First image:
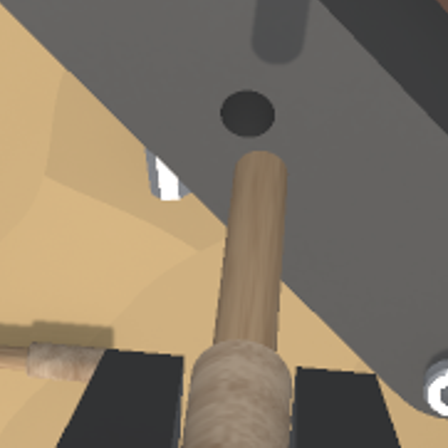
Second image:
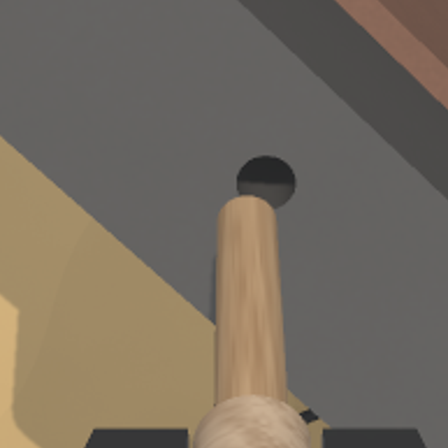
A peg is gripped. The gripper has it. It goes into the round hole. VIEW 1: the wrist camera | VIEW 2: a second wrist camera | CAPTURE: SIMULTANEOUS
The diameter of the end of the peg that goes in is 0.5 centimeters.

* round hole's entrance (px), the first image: x=247, y=114
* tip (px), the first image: x=260, y=174
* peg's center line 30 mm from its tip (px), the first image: x=240, y=387
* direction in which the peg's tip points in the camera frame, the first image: [0.11, -0.34, 0.93]
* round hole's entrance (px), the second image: x=266, y=183
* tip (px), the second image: x=246, y=222
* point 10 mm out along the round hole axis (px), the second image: x=267, y=235
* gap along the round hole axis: 9 mm
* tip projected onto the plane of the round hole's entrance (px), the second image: x=247, y=175
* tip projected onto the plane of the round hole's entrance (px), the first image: x=264, y=121
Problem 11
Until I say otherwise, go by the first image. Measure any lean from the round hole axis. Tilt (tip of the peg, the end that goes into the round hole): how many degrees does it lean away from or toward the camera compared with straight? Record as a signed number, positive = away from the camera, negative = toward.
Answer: 1.9°
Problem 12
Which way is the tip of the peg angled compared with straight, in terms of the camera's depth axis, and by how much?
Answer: Away from the camera, 1.9°
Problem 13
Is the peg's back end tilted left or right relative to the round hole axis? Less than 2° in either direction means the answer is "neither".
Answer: neither
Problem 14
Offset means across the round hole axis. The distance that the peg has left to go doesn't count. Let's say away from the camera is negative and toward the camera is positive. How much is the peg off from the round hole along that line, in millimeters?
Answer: -1 mm
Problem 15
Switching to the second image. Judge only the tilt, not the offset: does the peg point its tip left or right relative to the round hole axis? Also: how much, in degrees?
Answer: left, 0.8°
